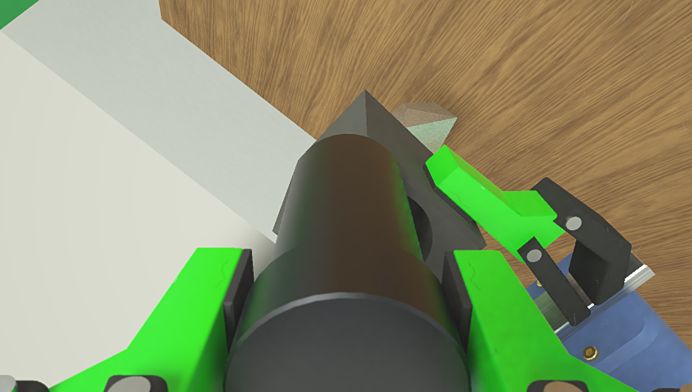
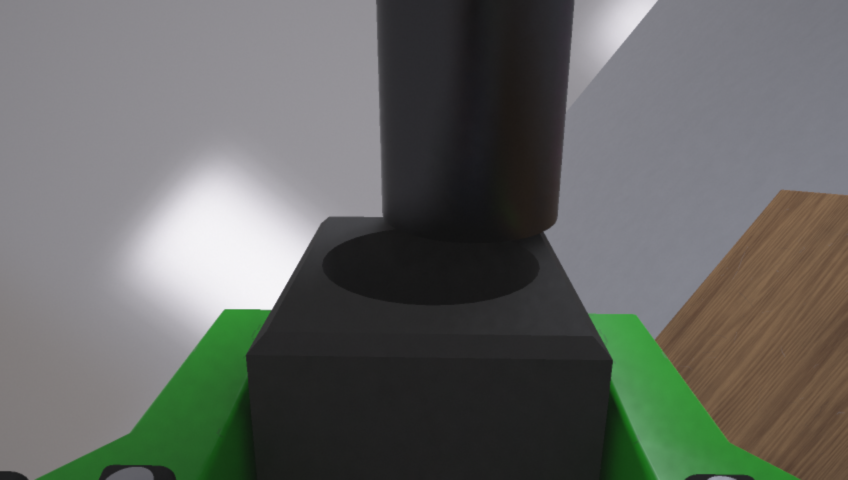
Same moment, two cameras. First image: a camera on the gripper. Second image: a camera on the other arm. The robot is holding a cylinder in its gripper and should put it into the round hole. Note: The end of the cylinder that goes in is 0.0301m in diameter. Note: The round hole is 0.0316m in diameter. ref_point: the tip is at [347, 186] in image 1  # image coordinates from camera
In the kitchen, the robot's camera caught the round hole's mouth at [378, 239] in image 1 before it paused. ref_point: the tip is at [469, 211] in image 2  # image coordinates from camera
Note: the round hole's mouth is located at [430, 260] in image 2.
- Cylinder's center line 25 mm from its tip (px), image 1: [347, 229]
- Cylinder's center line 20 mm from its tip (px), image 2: [472, 94]
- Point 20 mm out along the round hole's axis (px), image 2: [432, 123]
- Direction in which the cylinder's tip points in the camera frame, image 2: [0.00, 0.93, 0.36]
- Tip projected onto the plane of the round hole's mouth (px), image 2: [468, 223]
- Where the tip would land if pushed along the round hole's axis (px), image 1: [347, 183]
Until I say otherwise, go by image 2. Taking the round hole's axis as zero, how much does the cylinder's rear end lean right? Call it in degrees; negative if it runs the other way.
-1
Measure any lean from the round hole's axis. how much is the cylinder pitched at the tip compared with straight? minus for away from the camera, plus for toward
-2°
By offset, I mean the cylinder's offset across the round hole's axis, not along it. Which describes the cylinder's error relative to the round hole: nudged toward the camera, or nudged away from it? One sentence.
It's nudged away from the camera.
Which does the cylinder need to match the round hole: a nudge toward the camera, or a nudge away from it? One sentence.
It needs a nudge toward the camera.
